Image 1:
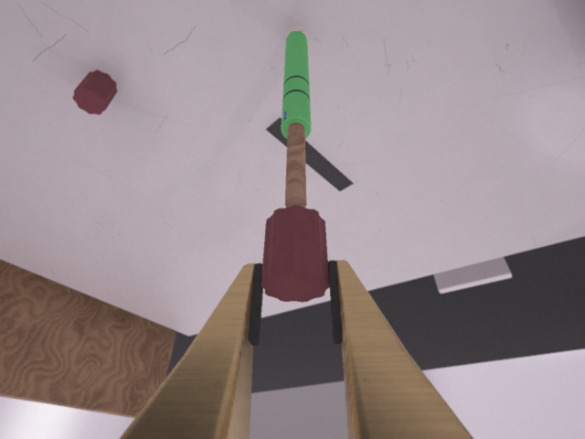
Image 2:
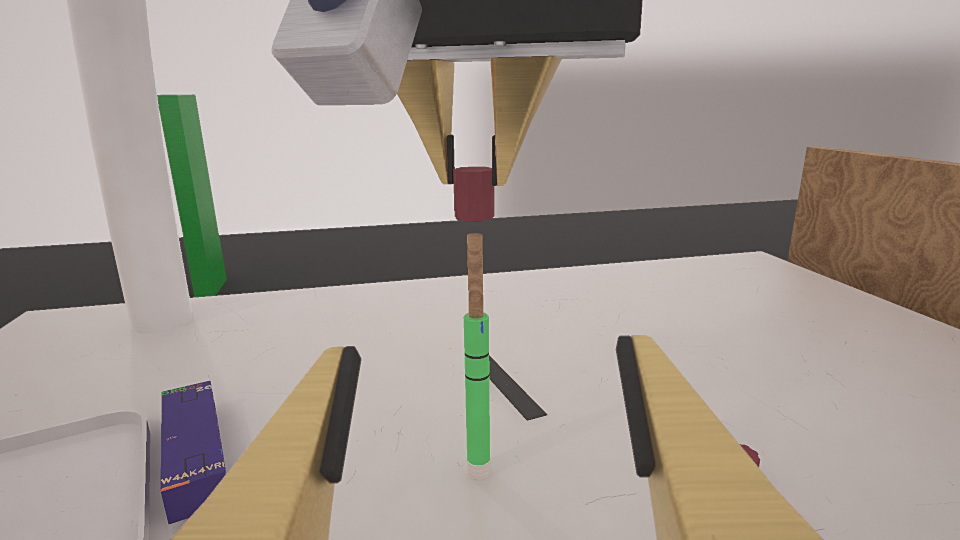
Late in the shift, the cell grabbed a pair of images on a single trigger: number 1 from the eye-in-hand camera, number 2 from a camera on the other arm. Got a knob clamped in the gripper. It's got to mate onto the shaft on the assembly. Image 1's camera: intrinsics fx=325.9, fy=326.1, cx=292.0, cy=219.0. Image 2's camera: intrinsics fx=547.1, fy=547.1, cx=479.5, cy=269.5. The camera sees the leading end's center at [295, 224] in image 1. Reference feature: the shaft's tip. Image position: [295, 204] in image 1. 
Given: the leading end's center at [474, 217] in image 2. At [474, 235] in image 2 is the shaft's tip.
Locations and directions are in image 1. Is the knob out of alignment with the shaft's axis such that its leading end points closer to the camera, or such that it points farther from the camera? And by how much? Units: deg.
0 degrees
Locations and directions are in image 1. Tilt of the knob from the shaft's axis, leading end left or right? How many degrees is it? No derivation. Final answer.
0 degrees
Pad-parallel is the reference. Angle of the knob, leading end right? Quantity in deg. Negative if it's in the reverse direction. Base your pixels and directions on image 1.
0
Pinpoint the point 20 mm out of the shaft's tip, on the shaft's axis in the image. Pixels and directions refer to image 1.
[295, 252]
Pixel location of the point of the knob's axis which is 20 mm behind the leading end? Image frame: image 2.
[473, 176]
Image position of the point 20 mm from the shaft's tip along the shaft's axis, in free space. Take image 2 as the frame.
[474, 194]
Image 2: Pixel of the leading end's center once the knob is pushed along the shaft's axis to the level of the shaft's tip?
[474, 235]
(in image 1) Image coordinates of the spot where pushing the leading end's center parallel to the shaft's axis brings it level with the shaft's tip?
[295, 204]
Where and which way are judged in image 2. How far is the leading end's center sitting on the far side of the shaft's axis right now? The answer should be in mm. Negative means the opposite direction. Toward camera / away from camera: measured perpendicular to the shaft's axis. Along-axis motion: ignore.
0.0
